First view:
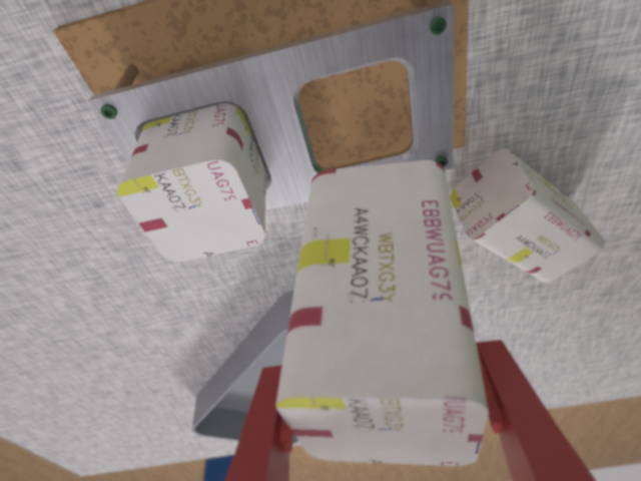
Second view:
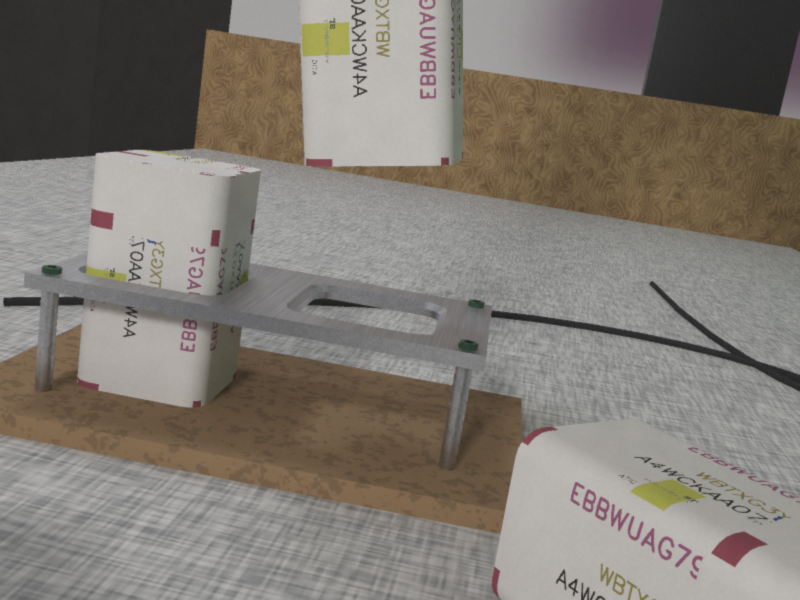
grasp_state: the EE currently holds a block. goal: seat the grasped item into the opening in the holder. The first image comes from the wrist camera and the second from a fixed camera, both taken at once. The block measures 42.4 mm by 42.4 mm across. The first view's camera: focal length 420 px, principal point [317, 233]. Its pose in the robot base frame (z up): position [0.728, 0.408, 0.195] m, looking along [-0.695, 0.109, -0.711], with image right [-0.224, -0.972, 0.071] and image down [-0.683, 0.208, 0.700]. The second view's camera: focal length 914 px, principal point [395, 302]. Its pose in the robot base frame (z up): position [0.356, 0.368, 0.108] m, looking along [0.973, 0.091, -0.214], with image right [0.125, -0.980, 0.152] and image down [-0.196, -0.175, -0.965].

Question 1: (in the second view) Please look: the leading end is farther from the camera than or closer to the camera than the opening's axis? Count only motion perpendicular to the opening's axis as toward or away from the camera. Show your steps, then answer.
The second view: leading end at [387, 161], opening at [370, 307]
The first view: leading end at [380, 214], opening at [359, 123]
Let g be the gap along the axis, d the offset away from the second view's camera, and s the offset to the right in the second view
s ≈ -1.6 mm
In the second view it looks 43.5 mm out along the axis: 0.97 g + 0.22 d = 43.5
In the first view it looks 31.1 mm out along the axis: 0.52 g - 0.85 d - 0.04 s = 31.1
Solving: g = 46.7 mm, d = -8.0 mm
=> Closer
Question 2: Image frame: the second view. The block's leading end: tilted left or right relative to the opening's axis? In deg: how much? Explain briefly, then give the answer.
Leading end at [387, 161]
30 mm back along its center line: [385, 57]
If it were straight, that would be at [402, 58]
The difference has a component of 17.3 px left
At about 3.45 px/mm, that's 17.3 / 3.45 = 5.0 mm
Its tail end leans asin(5.0 / 30) = 10° that way, so its leading end points right
=> Right, 10°
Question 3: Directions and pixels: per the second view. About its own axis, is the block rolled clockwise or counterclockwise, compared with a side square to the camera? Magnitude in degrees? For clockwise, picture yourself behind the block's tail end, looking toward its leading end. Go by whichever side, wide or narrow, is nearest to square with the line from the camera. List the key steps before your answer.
Across its leading end, its midline runs from [317, 162] to [458, 161]
Square to the camera, that would run from [315, 163] to [458, 160]
So it's rolled about 9° clockwise
=> Clockwise, 9°
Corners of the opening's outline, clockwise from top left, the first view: [294, 87], [407, 58], [415, 154], [319, 176]
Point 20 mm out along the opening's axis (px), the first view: [366, 151]
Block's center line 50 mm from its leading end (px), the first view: [382, 347]
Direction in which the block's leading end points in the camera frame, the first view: [0.09, -0.73, 0.68]
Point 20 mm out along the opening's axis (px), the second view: [379, 245]
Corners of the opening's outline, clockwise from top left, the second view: [288, 309], [318, 283], [442, 305], [431, 335]
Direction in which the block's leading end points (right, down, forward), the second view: [0.02, 0.98, 0.20]
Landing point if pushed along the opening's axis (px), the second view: [364, 312]
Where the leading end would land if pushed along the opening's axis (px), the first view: [361, 140]
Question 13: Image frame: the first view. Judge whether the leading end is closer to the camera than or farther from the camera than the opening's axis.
Farther
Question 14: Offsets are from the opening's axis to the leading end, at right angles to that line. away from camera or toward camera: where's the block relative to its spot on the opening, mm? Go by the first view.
away from camera, 8.1 mm
